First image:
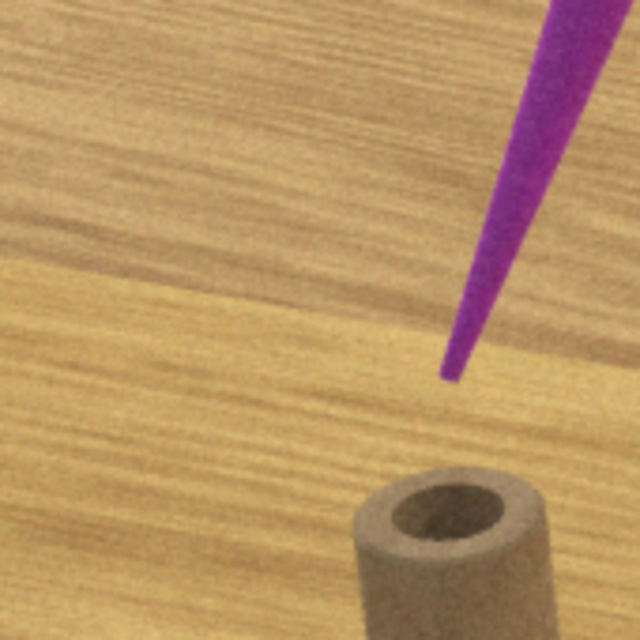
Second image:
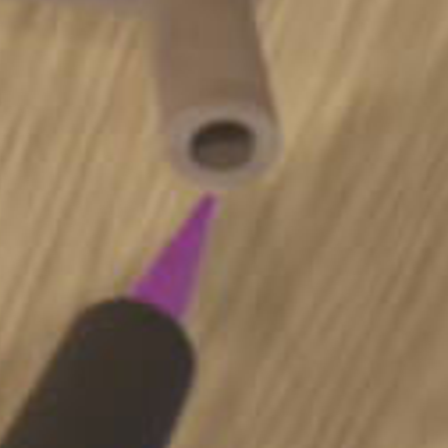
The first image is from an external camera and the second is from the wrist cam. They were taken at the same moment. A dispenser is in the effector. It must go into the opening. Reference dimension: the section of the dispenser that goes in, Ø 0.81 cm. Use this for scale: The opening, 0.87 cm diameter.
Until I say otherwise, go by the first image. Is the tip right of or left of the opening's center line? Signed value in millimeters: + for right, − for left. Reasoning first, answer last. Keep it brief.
Tip at [448, 378], opening at [448, 512]
Gap along the axis ≈ 10.2 mm
Pushed straight in, it lands at [462, 494]
Its miss has a component of 15.6 px right
Scale that way ≈ 13.21 px/mm
Offset = 15.6 / 13.21 = 1.2 mm
So: 1.2
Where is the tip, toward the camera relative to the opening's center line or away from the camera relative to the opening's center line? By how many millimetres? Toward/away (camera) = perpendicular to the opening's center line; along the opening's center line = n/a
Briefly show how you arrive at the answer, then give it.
The first image: tip at [448, 378], opening at [448, 512]
The second image: tip at [209, 198], opening at [222, 146]
Let g be the gap along the axis, d the offset away from the first image's camera, and s the offset to the right in the first image
s ≈ 1.2 mm
In the first image it looks 10.1 mm out along the axis: 0.87 g + 0.5 d = 10.1
In the second image it looks -2.7 mm across the axis (right is positive): -0.99 d - 0.13 s = -2.7
Solving: g = 10.1 mm, d = 2.6 mm
So: 2.6 mm away
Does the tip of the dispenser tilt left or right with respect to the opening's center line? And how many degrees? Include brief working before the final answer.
Tip at [448, 378]
30 mm back along its center line: [584, 18]
If it were straight, that would be at [406, 19]
The difference has a component of 178.4 px right
At about 13.67 px/mm, that's 178.4 / 13.67 = 13.1 mm
Its rear end leans asin(13.1 / 30) = 26° that way, so its tip points left
So: 26° left
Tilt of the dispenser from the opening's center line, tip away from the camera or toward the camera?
toward
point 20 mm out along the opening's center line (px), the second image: [242, 255]
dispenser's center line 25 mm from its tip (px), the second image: [173, 270]
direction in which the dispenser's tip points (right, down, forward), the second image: [0.32, -0.24, 0.92]
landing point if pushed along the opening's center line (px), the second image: [200, 144]
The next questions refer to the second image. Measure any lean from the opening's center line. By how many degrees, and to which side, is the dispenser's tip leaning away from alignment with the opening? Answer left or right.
12 degrees, right
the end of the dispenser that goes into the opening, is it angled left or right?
right
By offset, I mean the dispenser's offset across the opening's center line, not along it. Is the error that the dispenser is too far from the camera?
No
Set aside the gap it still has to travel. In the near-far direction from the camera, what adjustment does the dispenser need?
Move it farther from the camera.
